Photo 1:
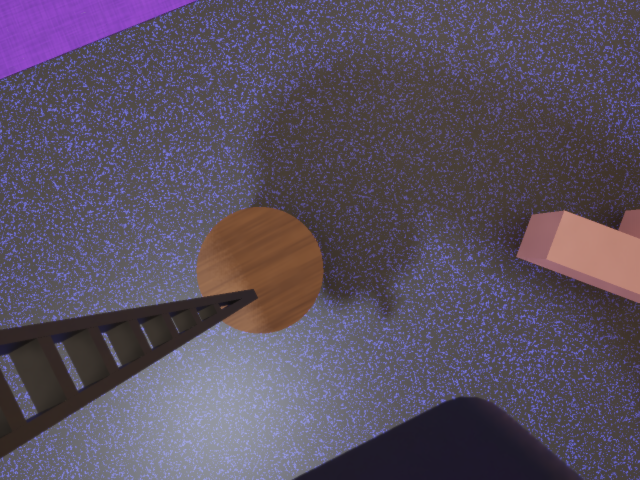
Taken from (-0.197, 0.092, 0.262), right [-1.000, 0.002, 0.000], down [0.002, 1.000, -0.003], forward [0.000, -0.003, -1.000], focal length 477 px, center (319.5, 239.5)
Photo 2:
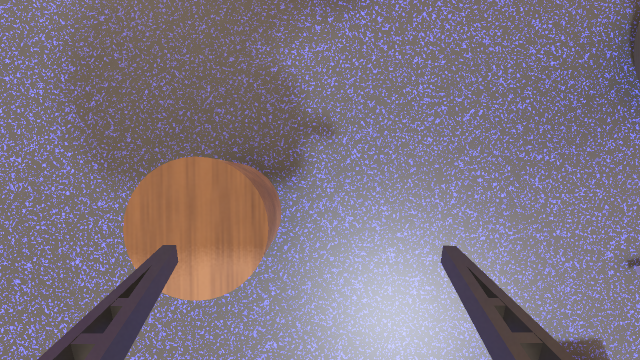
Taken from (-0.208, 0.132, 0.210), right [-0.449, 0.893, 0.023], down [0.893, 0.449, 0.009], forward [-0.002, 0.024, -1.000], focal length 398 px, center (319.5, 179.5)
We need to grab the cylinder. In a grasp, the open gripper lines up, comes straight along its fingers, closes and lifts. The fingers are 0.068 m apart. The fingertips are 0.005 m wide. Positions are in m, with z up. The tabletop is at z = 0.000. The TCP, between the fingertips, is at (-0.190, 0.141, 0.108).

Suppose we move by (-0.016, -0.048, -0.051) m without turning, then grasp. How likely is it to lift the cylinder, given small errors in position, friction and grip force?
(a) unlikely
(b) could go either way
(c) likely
a

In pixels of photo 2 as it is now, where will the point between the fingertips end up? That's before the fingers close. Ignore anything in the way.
(216, 133)

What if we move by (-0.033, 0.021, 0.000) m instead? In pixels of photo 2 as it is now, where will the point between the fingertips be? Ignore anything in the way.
(440, 175)

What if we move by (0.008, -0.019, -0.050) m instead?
(254, 225)

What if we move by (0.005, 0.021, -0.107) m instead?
(341, 241)
